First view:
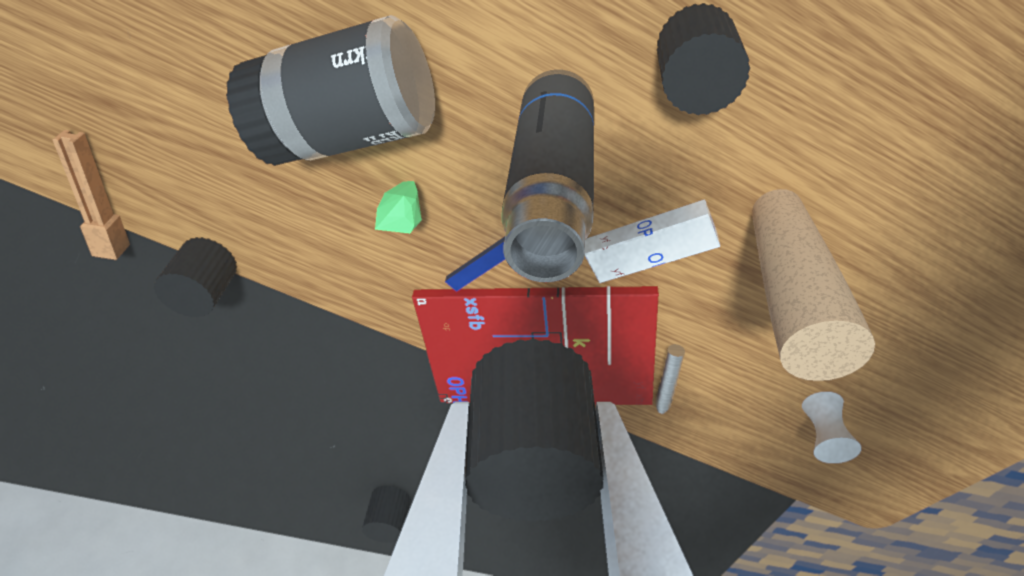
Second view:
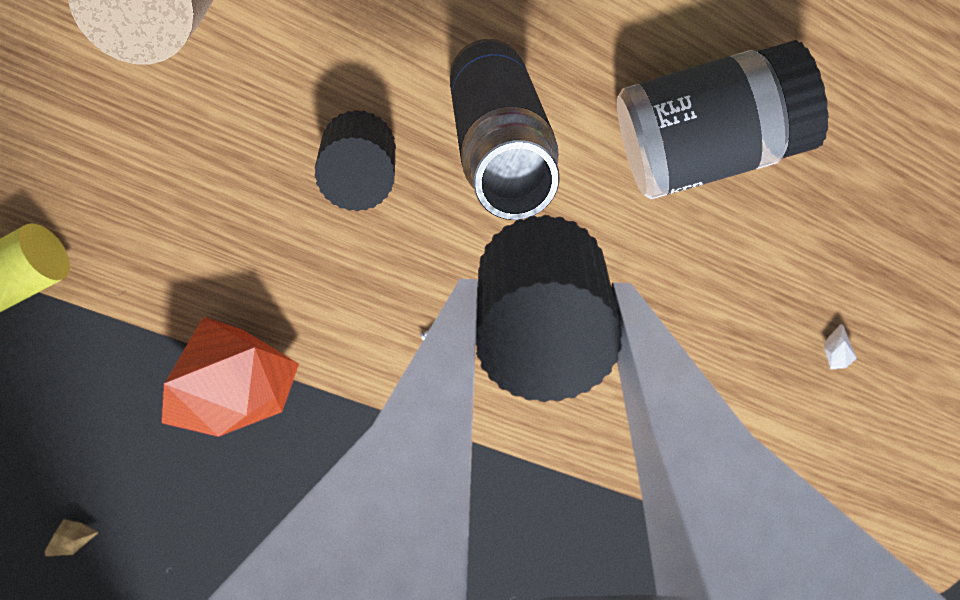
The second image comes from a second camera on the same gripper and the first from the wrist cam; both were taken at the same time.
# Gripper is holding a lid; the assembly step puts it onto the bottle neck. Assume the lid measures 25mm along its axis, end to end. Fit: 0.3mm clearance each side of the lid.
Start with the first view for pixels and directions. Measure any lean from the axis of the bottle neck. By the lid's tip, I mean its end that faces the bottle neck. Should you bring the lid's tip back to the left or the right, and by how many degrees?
The right, 6°
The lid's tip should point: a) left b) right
b
